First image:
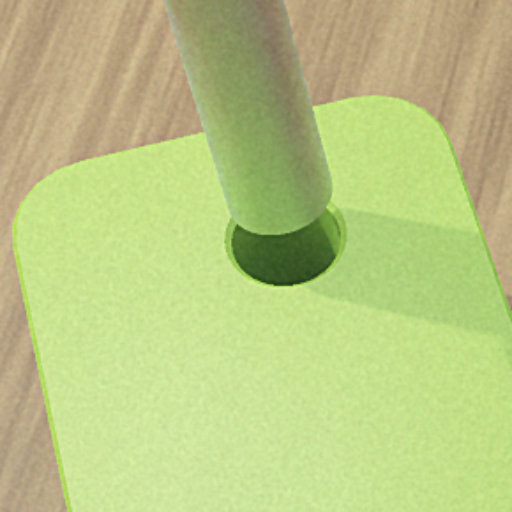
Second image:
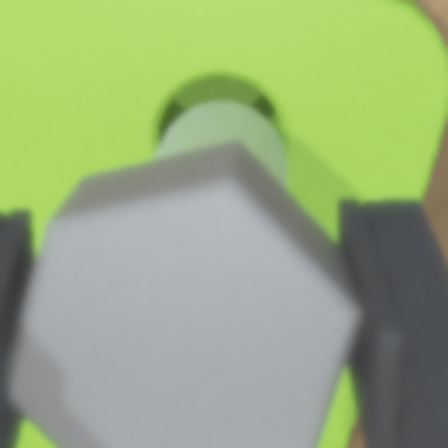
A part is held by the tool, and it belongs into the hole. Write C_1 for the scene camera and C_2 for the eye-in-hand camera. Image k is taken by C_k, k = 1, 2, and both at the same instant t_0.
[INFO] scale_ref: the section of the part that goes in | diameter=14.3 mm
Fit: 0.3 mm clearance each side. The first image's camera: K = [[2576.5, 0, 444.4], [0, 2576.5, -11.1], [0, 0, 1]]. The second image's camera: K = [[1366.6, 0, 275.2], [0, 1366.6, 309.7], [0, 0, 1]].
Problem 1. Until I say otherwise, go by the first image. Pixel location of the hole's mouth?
[285, 236]
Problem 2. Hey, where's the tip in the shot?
[281, 199]
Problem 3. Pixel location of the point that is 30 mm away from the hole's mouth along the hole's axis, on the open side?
[269, 102]
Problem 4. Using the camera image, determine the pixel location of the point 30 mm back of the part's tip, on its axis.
[236, 42]
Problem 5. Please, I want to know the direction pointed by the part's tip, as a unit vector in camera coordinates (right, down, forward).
[0.15, 0.72, 0.68]
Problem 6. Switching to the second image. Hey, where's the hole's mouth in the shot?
[220, 139]
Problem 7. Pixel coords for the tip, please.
[222, 163]
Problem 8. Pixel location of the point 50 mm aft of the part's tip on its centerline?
[199, 266]
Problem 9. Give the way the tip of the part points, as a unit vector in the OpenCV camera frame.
[0.00, -0.27, 0.96]
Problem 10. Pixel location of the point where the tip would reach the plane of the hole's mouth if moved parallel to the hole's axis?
[220, 140]
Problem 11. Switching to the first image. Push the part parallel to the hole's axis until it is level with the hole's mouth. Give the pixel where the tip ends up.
[286, 236]
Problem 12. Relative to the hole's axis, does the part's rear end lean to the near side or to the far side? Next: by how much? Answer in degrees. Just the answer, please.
Far side, 7.3 degrees
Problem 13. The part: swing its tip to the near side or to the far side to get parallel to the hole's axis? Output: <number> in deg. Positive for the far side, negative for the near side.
+7.3
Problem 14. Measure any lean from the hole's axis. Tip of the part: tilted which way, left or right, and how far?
6.2° to the right
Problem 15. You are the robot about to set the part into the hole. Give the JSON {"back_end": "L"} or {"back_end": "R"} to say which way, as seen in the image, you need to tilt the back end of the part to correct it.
{"back_end": "R"}
